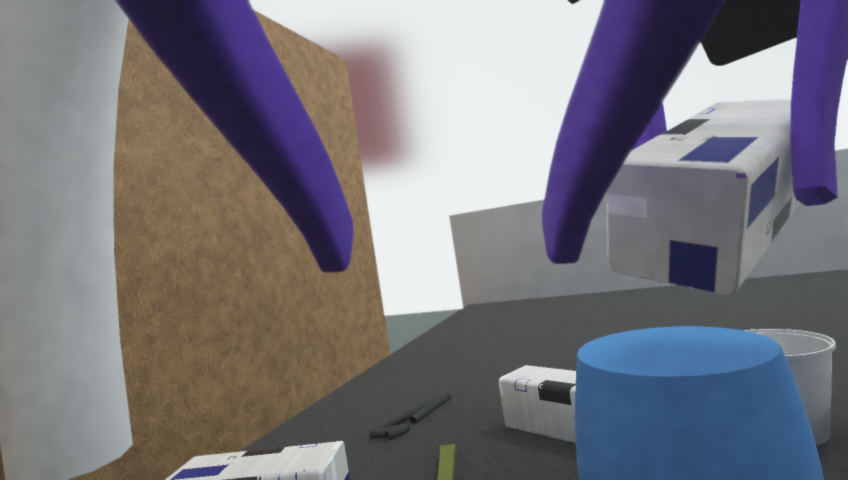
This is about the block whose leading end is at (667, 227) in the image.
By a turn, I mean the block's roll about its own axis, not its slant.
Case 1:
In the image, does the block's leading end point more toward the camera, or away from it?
Toward

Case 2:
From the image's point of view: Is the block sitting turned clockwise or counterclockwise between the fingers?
Clockwise
